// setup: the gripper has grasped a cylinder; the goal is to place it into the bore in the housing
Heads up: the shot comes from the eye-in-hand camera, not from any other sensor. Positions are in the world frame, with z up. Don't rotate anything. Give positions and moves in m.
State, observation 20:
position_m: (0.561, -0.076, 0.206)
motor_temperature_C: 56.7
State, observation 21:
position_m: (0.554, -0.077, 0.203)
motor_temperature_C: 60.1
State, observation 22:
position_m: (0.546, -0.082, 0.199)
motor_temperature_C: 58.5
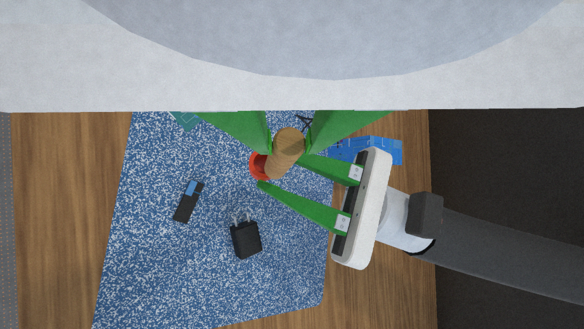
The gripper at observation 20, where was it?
(0.561, -0.076, 0.206)
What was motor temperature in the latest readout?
58.5 C
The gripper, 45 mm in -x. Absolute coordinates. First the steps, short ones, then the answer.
Now at (0.546, -0.082, 0.199)
Move by (-0.045, 0.000, 0.000)
x: 0.546 - 0.045 = 0.501
y: -0.082 + 0.000 = -0.082
z: 0.199 + 0.000 = 0.199
So: (0.501, -0.082, 0.199)
